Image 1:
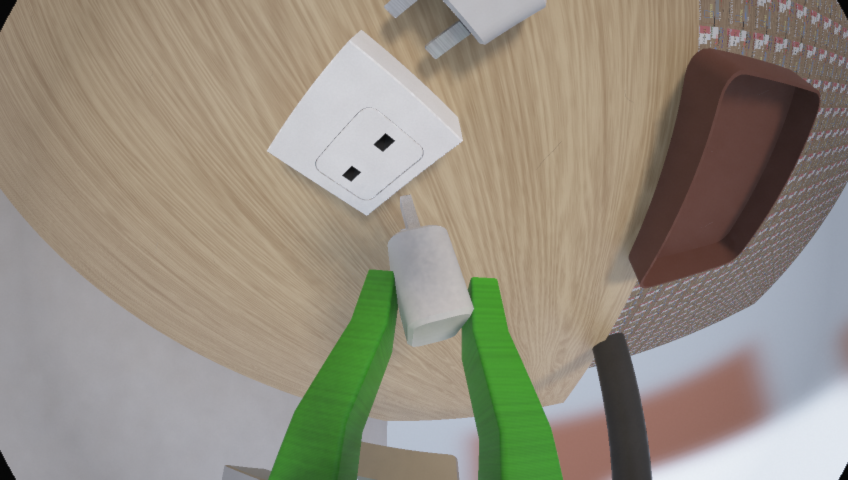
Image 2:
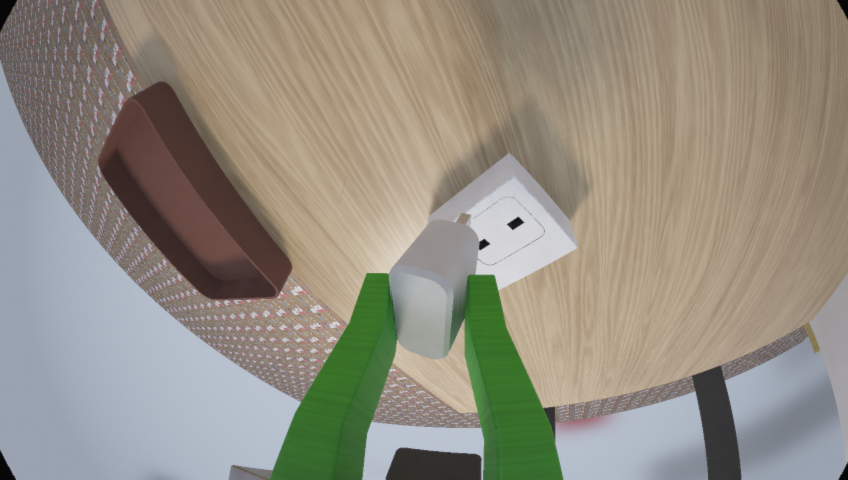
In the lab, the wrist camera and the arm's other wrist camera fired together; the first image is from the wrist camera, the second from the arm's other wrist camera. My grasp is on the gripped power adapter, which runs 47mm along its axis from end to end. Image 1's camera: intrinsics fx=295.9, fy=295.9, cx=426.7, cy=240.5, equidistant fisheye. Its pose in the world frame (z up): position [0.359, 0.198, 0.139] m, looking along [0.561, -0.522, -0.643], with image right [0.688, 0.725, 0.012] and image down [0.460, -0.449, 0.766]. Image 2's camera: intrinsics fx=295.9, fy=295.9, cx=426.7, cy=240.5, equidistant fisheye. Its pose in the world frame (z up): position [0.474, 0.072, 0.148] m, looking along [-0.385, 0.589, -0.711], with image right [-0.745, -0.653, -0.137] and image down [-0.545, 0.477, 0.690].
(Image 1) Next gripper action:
Tilt the gripped power adapter's rear end 16.4° left and 7.9° closer to the camera, pivoting on its tip. Roll it 44.1° clockwise, as seen from its rear end. Shift the gripped power adapter 18.6 mm left and 10.3 mm closer to the camera. Then push it straight in.
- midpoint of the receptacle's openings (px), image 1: (367, 158)
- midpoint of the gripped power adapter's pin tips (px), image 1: (404, 217)
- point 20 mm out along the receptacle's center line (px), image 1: (359, 189)
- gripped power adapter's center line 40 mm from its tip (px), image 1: (432, 313)
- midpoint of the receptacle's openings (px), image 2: (498, 234)
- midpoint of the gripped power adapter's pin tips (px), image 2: (464, 242)
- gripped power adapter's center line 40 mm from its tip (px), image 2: (427, 306)
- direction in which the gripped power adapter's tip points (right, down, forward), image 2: [0.39, -0.51, 0.76]
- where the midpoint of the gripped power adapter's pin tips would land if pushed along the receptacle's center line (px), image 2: (466, 211)
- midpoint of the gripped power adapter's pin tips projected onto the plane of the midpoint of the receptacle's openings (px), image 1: (406, 183)
